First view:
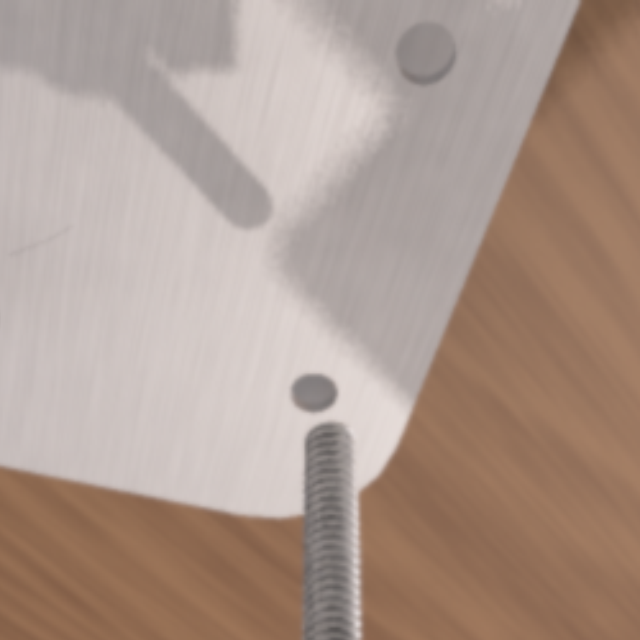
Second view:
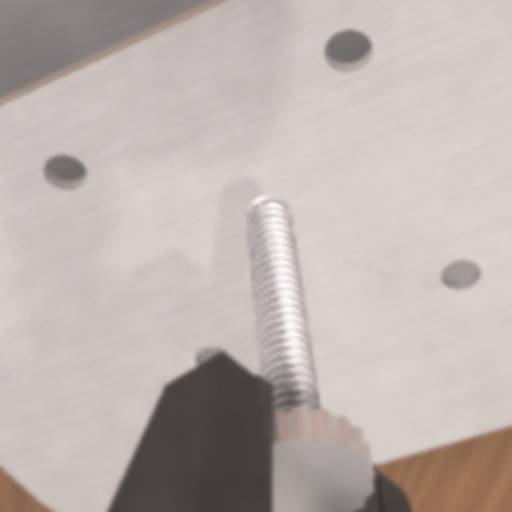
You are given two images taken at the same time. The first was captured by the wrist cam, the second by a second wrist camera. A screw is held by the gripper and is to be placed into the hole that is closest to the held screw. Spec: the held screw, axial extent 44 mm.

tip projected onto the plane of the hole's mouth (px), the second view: [269, 94]

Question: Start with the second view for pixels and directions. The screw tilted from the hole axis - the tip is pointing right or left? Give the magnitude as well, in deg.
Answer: left, 5°

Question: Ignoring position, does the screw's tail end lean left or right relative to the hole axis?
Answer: right

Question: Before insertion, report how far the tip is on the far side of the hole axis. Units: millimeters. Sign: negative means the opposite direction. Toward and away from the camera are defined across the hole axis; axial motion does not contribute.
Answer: +6.0
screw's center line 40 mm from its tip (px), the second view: [298, 460]
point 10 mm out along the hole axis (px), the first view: [313, 443]
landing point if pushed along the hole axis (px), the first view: [329, 312]
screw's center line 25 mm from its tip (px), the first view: [331, 620]

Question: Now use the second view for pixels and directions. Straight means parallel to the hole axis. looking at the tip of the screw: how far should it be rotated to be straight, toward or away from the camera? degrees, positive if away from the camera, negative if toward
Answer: -4°

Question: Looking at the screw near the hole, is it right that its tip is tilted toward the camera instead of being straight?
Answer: No

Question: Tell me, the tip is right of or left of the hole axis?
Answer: left

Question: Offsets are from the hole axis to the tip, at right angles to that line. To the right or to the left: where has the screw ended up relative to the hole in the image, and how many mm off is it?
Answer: To the left, 10.5 mm
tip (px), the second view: [268, 213]
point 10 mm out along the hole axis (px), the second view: [351, 99]
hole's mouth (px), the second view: [348, 51]
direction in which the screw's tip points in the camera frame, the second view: [-0.07, -0.76, 0.64]
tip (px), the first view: [330, 438]
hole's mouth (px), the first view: [313, 393]

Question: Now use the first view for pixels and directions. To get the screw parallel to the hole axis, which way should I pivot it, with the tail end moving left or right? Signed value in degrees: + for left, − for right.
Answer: 0
